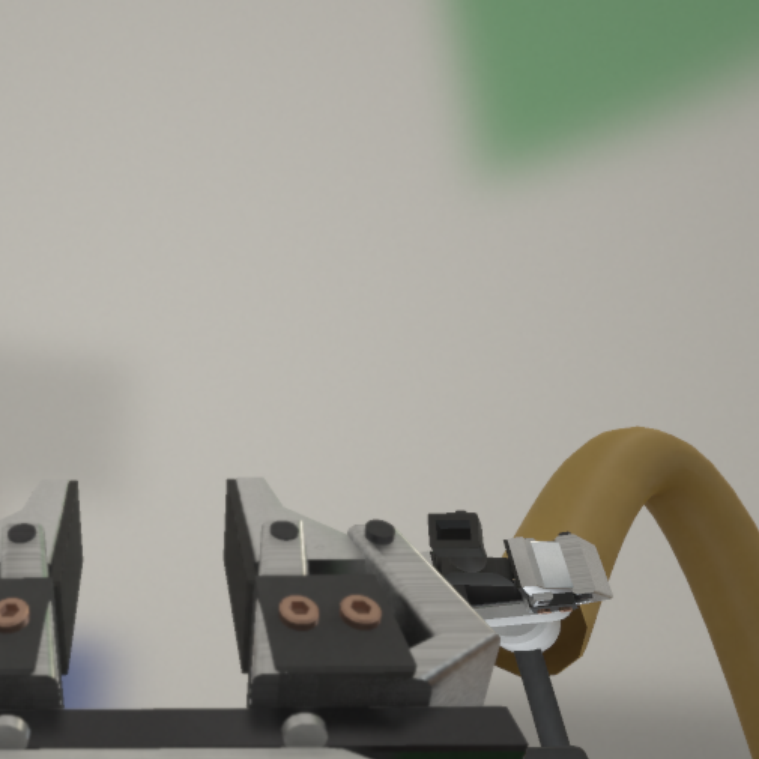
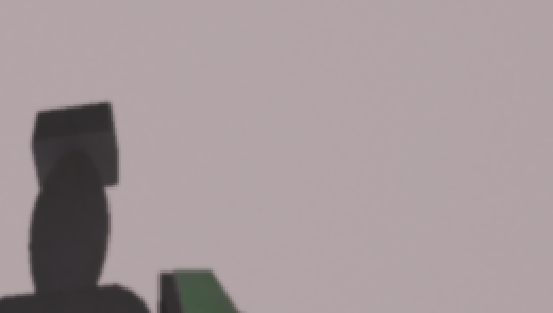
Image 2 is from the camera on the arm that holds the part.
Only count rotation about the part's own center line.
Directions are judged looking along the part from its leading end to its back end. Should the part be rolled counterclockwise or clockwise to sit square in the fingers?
counterclockwise

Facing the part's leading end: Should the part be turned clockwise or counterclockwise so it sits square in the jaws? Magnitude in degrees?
counterclockwise, 9 deg

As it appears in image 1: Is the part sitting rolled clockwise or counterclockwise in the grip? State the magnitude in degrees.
clockwise, 9 deg
